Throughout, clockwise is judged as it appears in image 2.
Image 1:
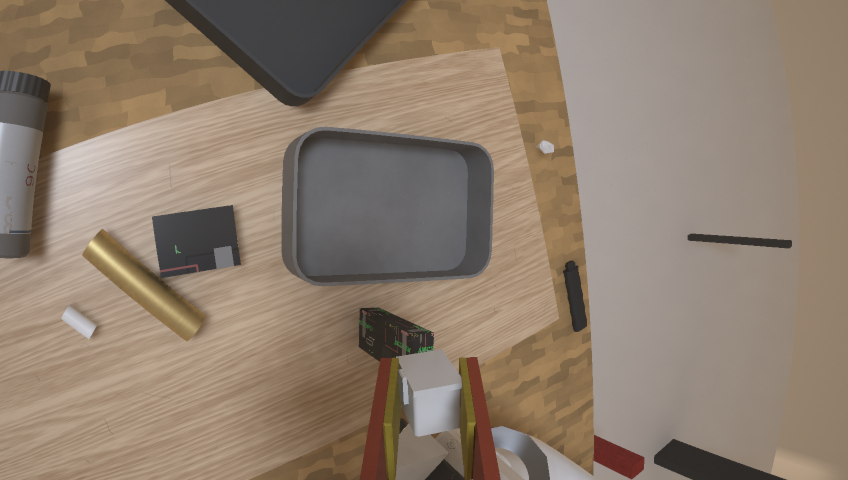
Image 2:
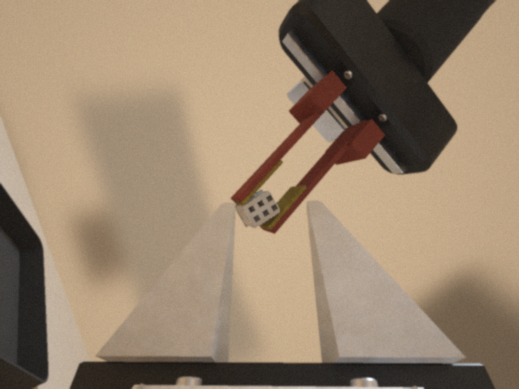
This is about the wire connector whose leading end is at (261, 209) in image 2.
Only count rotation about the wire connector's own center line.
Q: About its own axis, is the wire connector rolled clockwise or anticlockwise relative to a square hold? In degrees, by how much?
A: Clockwise, 16.6°
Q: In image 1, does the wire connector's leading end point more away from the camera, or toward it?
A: Away
